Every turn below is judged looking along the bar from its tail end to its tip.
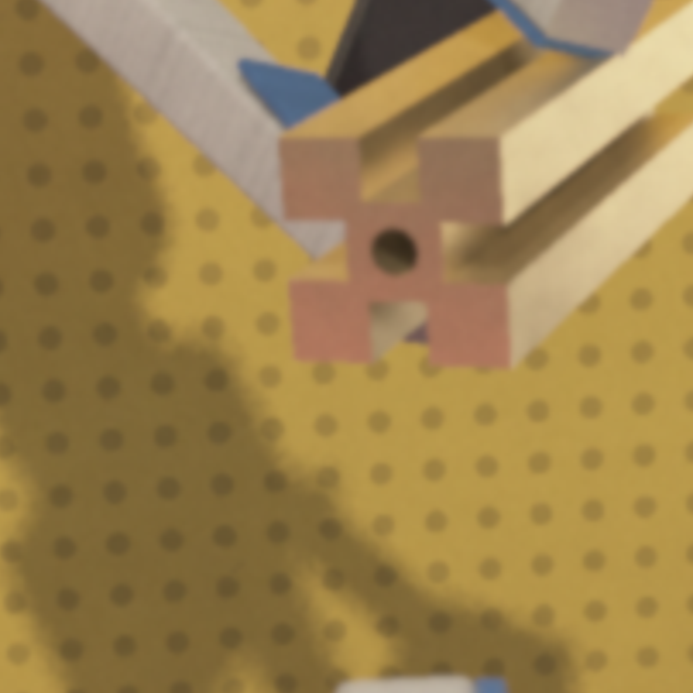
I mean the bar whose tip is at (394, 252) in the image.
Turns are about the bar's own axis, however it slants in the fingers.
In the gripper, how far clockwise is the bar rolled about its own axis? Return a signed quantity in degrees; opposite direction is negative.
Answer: 29
